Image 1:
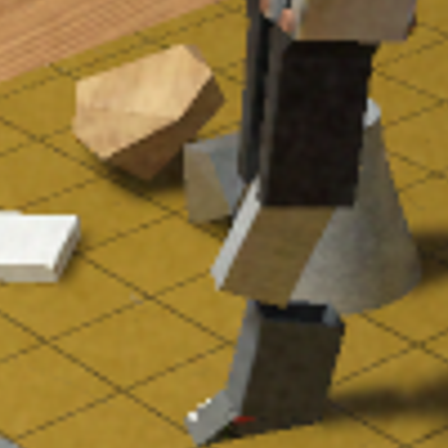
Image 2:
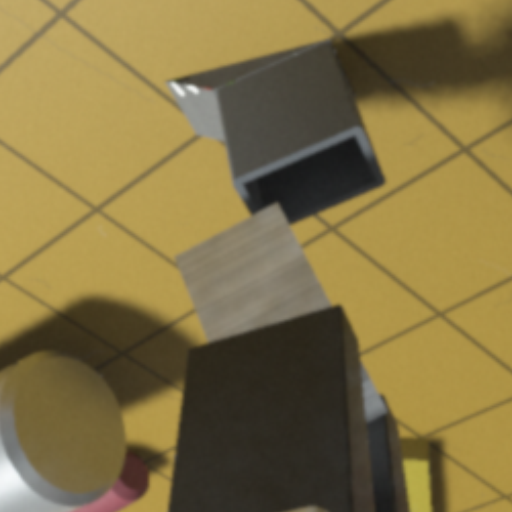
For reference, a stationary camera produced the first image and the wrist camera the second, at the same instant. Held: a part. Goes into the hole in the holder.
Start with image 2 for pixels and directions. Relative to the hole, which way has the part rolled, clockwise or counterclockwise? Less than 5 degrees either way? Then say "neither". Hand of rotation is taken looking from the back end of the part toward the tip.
neither
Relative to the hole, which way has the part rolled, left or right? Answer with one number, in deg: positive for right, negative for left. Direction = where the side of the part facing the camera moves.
2
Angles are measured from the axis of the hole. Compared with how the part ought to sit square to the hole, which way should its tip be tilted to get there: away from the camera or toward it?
Away from the camera
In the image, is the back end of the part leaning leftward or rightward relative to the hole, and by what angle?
Rightward, 10°
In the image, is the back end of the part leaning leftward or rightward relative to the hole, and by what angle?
Rightward, 10°
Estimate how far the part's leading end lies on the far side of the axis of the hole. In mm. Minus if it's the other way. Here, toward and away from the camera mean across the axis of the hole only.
4.2
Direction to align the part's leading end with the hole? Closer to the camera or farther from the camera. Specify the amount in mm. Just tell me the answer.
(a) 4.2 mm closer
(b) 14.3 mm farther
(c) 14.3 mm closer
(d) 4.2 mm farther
a
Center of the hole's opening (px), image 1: (297, 311)
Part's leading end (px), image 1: (248, 289)
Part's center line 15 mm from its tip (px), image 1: (275, 233)
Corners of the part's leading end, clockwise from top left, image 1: (211, 270), (277, 287), (285, 307), (218, 290)
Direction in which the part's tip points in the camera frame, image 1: [-0.36, 0.81, 0.45]
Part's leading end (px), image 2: (236, 246)
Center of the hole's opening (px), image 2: (310, 182)
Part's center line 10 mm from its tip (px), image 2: (258, 294)
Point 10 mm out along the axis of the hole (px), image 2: (323, 226)
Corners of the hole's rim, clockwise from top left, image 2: (242, 183), (355, 134), (377, 181), (267, 228)
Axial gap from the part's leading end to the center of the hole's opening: 5.2 mm
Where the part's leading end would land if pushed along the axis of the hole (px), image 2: (231, 224)
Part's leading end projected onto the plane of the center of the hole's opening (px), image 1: (243, 309)
